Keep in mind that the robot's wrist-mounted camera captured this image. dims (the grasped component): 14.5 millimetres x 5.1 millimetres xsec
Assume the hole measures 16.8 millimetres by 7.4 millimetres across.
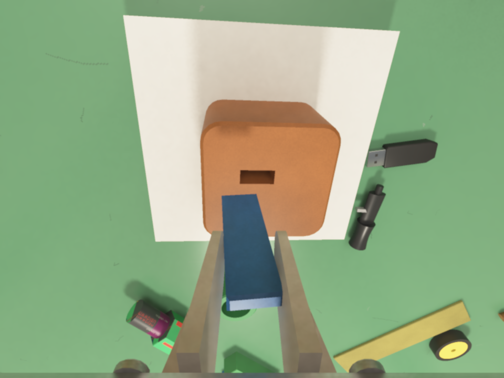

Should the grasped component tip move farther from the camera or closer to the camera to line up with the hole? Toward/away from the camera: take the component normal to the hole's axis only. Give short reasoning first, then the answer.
Tip at [239, 199], hole at [257, 177]
Gap along the axis ≈ 19.7 mm
Pushed straight in, it lands at [237, 177]
Its miss has a component of 2.6 px closer to the camera
Scale that way ≈ 1.85 px/mm
Offset = 2.6 / 1.85 = 1.4 mm
Answer: farther
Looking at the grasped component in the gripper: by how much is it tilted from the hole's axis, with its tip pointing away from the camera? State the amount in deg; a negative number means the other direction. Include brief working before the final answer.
If it were straight, the grasped component would be seen about 31° from end-on
It's seen about 29° from end-on
Its back end leans 31 - 29 = 2° closer to the camera, so its tip points farther from the camera
Answer: 2
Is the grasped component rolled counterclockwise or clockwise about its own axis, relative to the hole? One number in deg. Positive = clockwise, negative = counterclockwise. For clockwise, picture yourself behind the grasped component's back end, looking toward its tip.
-3
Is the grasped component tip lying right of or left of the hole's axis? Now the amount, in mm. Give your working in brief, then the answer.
Tip at [239, 199], hole at [257, 177]
Gap along the axis ≈ 19.7 mm
Pushed straight in, it lands at [237, 177]
Its miss has a component of 20.0 px left
Scale that way ≈ 2.08 px/mm
Offset = 20.0 / 2.08 = 9.6 mm
Answer: left, 9.6 mm
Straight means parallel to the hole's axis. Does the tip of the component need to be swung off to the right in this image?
Yes.
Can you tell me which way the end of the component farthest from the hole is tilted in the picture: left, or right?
Right
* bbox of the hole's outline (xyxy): [239, 170, 275, 184]
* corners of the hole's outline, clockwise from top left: [240, 170], [275, 170], [273, 184], [239, 183]
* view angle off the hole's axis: 28°
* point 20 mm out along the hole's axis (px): [262, 198]
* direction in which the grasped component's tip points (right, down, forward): [-0.11, -0.45, 0.89]
